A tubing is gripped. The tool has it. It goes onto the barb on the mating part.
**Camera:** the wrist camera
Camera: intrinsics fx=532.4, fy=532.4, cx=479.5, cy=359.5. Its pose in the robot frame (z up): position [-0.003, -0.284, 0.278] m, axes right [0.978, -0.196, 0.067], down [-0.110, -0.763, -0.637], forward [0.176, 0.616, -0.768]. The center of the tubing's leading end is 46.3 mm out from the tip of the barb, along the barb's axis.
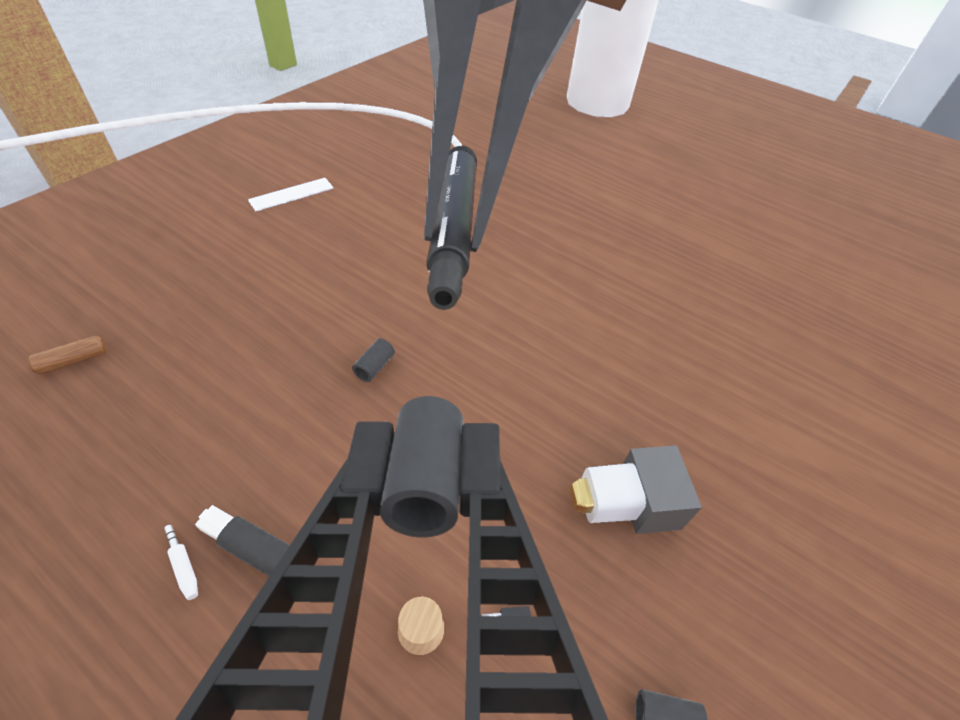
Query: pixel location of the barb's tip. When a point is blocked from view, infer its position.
[443, 298]
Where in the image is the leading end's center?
[430, 419]
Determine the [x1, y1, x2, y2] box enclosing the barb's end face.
[429, 286, 457, 309]
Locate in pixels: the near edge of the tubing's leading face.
[434, 395]
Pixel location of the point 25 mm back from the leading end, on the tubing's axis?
[419, 509]
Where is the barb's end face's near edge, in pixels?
[444, 286]
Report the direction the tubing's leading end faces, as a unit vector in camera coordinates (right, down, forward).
[0.02, -0.62, 0.79]
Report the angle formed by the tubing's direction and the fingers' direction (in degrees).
2°
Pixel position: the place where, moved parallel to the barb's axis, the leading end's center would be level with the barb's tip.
[445, 307]
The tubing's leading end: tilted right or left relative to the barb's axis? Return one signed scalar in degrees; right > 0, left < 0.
0
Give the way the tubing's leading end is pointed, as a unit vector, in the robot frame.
[0.22, 0.95, -0.21]
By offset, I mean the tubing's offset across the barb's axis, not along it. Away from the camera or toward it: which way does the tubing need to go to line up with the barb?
toward
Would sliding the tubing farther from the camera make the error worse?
Yes
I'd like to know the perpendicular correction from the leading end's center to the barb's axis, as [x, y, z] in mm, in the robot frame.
[-0.4, 0.7, 3.1]
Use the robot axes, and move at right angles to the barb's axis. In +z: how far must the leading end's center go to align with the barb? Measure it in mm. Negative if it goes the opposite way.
3.1
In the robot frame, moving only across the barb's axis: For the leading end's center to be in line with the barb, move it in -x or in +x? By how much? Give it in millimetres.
-x, 0.4 mm
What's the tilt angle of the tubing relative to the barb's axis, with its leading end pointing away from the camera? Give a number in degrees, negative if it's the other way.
2
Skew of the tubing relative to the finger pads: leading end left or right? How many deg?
right, 1°
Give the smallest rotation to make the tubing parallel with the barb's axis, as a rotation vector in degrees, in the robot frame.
[2, 0, 0]
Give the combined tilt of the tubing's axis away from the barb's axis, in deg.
2°
